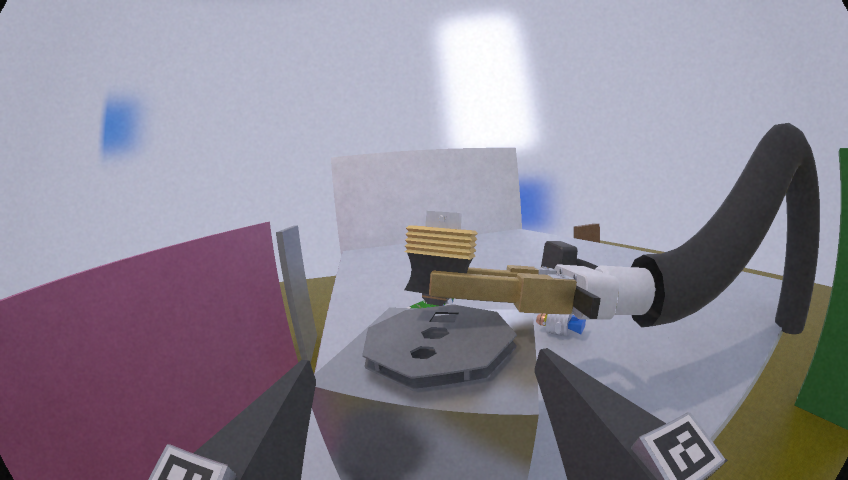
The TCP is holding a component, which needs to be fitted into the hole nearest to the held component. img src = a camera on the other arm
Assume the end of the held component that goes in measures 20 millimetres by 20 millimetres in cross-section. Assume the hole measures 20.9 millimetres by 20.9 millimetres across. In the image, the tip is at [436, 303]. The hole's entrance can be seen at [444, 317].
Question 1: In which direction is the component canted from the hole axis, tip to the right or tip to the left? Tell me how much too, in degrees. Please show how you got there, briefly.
Tip at [436, 303]
50 mm back along its center line: [441, 242]
If it were straight, that would be at [431, 243]
The difference has a component of 10.5 px to the right
At about 1.26 px/mm, that's 10.5 / 1.26 = 8.3 mm
Its upper end leans asin(8.3 / 50) = 10° that way, so its tip points to the left
=> Left, 10 degrees
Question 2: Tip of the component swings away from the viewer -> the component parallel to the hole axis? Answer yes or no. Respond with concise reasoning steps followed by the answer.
If it were straight, the component would be seen about 69° from end-on
It's seen about 75° from end-on
Its upper end leans 75 - 69 = 6° away from the viewer, so its tip points toward the viewer
=> Yes
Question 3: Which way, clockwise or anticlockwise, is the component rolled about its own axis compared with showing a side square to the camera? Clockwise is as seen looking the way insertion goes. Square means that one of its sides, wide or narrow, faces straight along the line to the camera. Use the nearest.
Clockwise
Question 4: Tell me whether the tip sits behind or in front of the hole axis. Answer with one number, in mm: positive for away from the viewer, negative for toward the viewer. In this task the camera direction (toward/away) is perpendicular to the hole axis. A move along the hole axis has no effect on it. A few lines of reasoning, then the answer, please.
Tip at [436, 303], hole at [444, 317]
Gap along the axis ≈ 12.3 mm
Pushed straight in, it lands at [437, 316]
Its miss has a component of 0.8 px away from the viewer
Scale that way ≈ 0.47 px/mm
Offset = 0.8 / 0.47 = 1.7 mm
=> +1.7
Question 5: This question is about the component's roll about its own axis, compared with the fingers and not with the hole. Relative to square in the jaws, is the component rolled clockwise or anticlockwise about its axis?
Clockwise
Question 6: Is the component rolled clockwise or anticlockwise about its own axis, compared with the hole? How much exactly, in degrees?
Clockwise, 1 degree
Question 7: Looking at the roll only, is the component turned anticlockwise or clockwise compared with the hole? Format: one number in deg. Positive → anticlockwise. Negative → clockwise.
-1
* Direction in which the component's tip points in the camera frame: [-0.08, 1.00, 0.04]
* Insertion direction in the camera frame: [0.09, 0.99, 0.13]
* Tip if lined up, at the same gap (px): [443, 303]
